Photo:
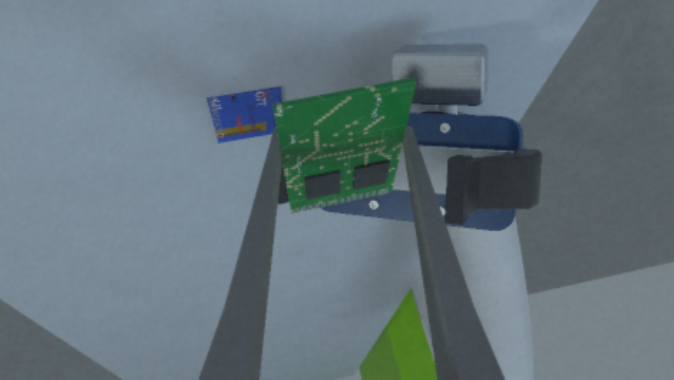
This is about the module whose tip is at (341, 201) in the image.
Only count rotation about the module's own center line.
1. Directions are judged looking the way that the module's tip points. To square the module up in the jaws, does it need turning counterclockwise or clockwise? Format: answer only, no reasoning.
clockwise
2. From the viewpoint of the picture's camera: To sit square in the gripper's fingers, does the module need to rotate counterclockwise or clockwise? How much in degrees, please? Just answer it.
clockwise, 13°
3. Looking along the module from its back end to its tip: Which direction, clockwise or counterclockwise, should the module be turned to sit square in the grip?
clockwise
